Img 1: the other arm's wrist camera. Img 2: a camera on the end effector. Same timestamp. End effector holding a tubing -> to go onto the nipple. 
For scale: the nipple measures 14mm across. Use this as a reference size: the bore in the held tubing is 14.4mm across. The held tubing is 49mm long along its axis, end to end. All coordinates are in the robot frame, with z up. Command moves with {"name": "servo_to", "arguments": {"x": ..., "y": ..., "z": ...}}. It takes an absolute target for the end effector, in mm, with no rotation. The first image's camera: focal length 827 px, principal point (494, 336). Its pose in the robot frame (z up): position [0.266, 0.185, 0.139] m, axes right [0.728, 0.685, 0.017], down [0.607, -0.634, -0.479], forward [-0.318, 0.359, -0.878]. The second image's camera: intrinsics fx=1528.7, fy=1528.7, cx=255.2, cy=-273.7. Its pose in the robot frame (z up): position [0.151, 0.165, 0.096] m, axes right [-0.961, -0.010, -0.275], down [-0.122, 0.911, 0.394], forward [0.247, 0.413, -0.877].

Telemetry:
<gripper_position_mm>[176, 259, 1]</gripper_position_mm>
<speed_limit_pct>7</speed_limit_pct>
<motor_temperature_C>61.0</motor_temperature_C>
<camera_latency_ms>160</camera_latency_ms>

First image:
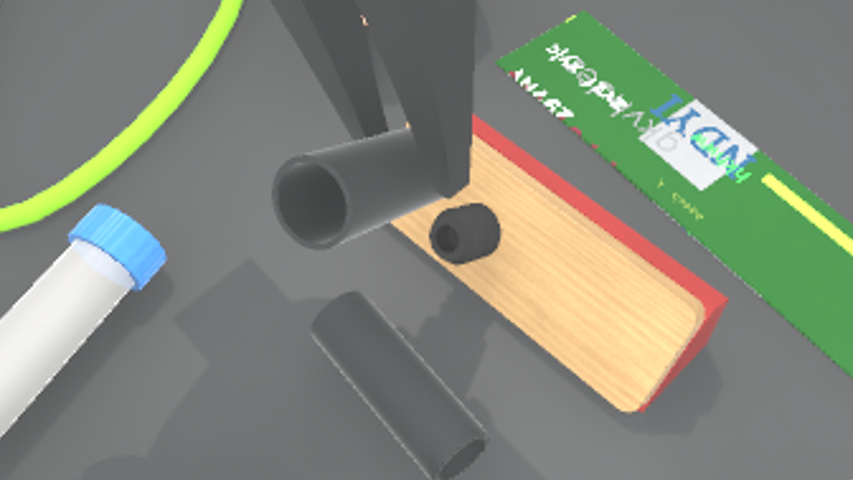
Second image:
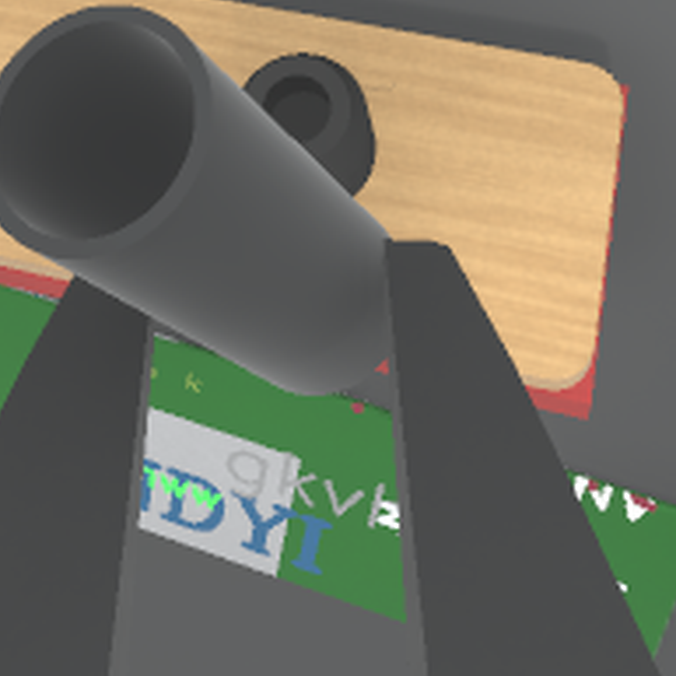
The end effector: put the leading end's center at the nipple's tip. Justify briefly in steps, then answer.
Now at [176, 259, 1]
Move by [7, -5, -19]
x: 176 + 7 = 183
y: 259 - 5 = 254
z: 1 - 19 = -18
Answer: {"name": "servo_to", "arguments": {"x": 183, "y": 254, "z": -18}}
